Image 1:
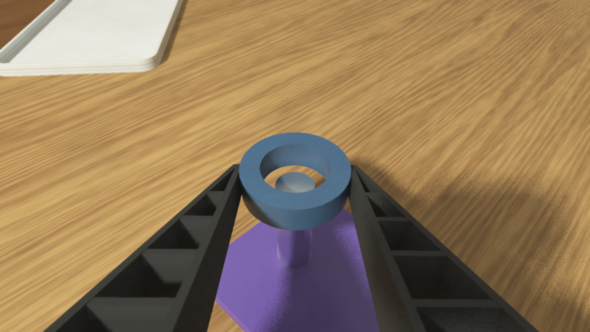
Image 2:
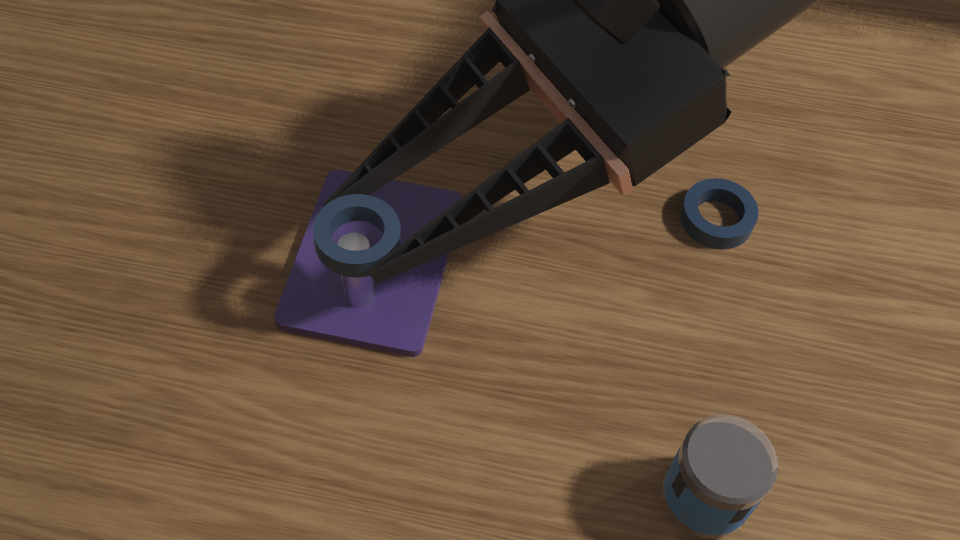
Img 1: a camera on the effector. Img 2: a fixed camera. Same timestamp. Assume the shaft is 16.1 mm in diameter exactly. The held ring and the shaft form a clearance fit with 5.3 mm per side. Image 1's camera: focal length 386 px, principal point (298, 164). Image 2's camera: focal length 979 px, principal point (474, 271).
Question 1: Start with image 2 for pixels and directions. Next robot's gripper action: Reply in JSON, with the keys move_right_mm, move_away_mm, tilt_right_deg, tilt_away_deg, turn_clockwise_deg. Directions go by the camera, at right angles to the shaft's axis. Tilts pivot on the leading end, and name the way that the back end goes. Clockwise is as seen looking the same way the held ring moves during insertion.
{"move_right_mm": -2.5, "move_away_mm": -1.1, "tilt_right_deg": -2, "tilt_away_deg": -1, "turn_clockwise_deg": 0}
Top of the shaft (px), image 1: (294, 185)
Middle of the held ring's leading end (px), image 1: (294, 188)
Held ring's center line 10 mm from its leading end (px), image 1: (295, 170)
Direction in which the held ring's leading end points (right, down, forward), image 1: [-0.01, 0.73, 0.68]
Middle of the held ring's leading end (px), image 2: (357, 242)
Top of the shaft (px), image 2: (353, 245)
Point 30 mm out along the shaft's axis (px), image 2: (348, 209)
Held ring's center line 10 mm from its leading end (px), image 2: (357, 230)
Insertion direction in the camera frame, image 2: [-0.03, 0.55, 0.84]
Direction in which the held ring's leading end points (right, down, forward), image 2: [-0.06, 0.56, 0.83]
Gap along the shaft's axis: 0.9 mm
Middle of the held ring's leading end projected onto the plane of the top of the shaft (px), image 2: (357, 243)
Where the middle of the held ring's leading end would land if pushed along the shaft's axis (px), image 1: (294, 189)
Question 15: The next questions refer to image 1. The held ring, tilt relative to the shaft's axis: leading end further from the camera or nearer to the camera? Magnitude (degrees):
2° further
